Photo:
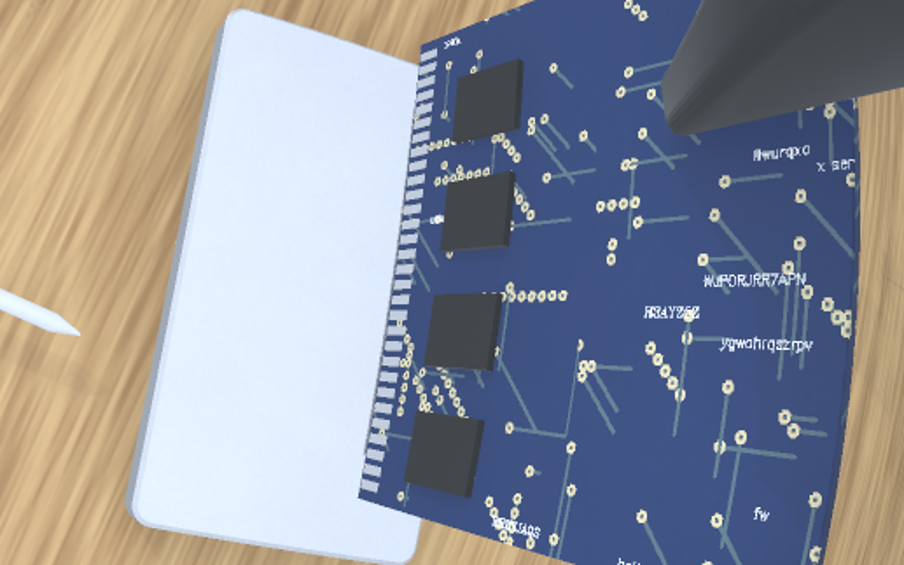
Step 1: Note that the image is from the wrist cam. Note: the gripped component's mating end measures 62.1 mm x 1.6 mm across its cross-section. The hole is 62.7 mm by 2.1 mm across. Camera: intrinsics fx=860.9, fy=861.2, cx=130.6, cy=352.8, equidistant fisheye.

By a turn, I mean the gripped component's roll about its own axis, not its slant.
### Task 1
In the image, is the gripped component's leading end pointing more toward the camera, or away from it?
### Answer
away
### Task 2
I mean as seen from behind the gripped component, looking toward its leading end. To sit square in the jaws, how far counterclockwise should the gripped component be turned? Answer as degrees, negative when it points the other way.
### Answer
11
